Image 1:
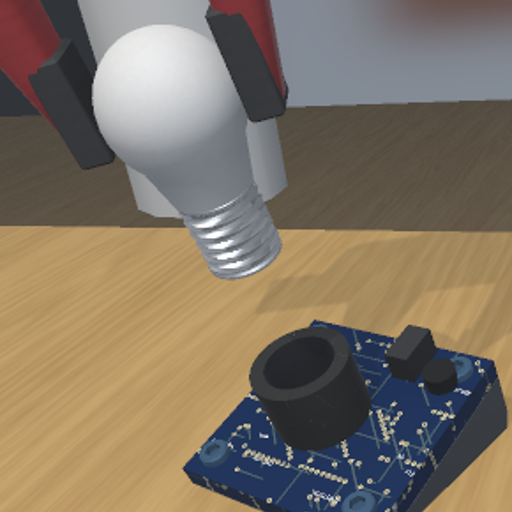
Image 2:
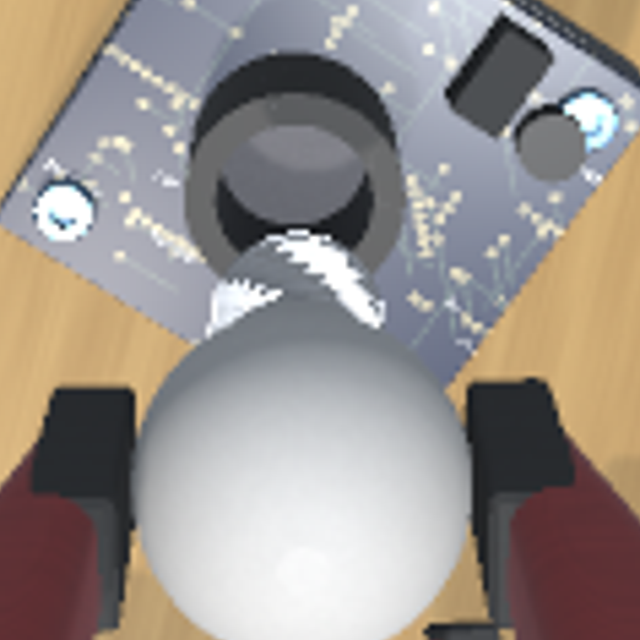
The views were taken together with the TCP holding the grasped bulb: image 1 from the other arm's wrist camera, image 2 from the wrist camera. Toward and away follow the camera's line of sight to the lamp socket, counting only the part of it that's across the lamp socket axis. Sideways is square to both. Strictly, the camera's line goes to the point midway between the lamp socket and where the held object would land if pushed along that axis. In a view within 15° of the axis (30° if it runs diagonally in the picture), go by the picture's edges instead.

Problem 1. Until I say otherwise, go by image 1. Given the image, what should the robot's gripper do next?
It's lined up and straight, so guide it straight in.

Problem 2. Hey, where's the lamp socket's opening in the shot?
(298, 362)

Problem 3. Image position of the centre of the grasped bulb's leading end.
(246, 256)

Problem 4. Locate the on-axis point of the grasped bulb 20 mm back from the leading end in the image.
(197, 156)

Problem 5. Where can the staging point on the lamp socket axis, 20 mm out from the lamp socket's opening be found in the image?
(259, 283)

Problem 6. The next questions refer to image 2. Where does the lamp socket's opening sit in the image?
(294, 201)

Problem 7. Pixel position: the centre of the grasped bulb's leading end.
(297, 310)

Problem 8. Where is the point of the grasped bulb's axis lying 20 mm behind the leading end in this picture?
(300, 422)

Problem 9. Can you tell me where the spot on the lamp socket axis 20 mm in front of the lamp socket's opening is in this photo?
(295, 281)

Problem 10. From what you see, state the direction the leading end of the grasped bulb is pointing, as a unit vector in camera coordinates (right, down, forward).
[0.01, -0.26, 0.96]

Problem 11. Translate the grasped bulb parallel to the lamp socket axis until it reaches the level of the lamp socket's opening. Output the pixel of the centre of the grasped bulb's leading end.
(295, 202)

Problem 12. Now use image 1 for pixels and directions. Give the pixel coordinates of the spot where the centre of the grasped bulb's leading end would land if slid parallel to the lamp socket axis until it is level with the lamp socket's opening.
(299, 362)
